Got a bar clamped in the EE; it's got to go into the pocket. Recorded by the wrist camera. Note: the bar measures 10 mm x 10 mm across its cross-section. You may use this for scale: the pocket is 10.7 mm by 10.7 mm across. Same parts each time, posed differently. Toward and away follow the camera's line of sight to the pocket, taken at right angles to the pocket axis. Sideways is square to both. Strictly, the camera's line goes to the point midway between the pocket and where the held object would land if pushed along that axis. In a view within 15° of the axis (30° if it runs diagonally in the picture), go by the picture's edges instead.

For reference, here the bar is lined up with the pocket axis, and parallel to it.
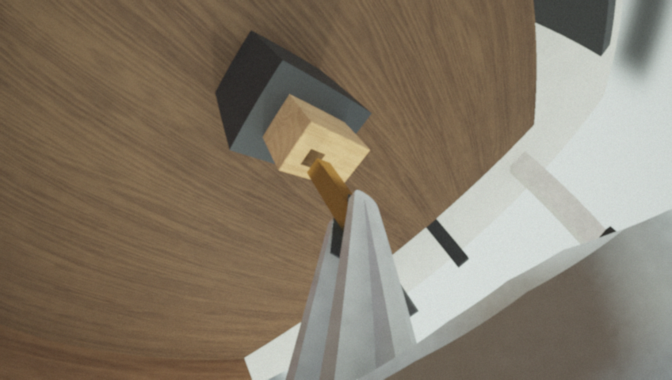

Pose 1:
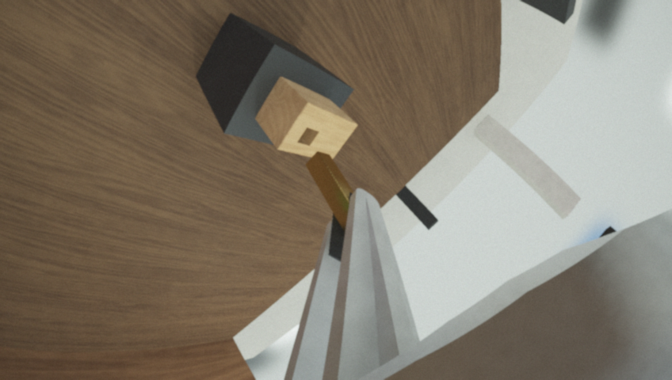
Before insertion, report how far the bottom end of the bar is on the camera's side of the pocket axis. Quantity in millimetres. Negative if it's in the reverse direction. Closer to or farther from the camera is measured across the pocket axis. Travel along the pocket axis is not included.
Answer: 10
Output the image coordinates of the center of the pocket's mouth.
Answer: (308, 136)

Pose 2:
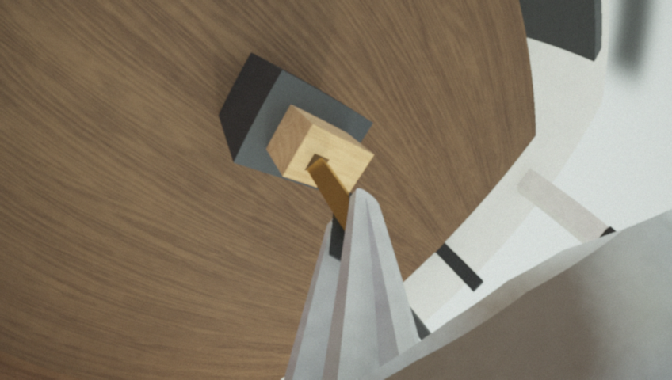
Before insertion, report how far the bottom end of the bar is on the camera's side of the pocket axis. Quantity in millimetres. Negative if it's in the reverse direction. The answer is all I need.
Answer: 1
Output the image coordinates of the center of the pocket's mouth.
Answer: (317, 164)

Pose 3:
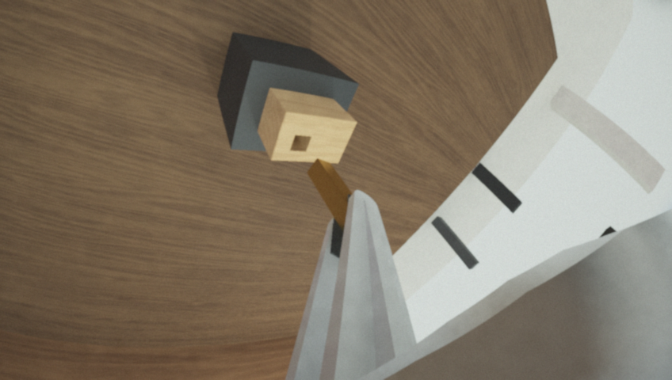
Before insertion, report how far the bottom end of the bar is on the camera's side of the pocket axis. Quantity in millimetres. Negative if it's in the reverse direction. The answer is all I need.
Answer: -1
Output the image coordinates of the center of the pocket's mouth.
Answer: (300, 143)

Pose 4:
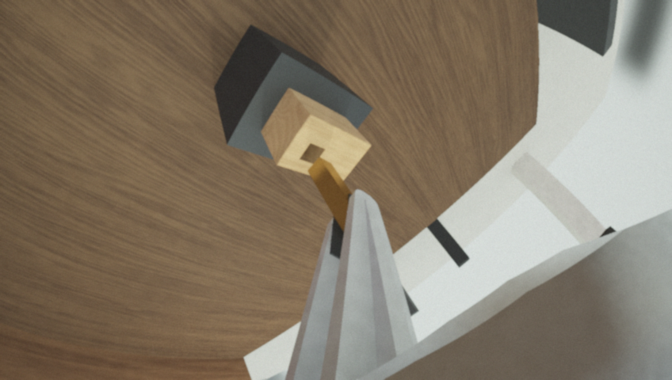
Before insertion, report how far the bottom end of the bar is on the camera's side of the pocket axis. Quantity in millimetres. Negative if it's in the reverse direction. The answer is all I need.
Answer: -5
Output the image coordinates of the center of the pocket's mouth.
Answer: (312, 154)

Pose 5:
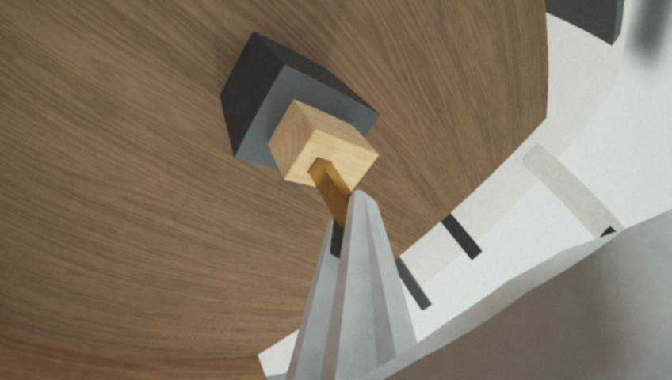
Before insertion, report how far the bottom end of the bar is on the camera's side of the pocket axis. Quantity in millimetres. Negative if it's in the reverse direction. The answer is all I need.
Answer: 0
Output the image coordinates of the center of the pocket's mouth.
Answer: (319, 167)

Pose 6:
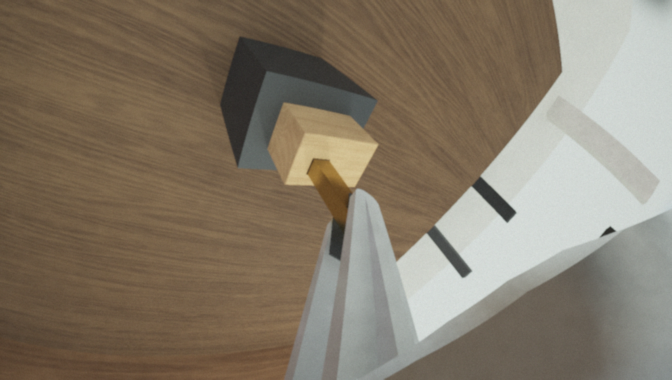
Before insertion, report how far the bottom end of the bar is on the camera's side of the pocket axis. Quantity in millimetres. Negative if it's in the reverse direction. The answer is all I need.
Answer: 0
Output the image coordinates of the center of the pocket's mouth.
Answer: (318, 167)

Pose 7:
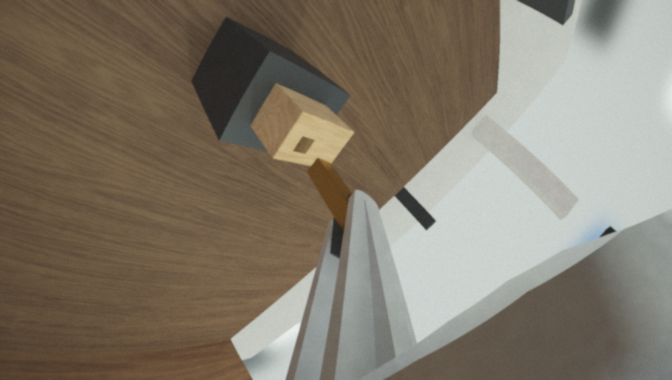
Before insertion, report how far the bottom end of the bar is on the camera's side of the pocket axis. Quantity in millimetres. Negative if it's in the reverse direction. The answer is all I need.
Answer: 3
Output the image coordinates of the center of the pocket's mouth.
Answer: (304, 145)
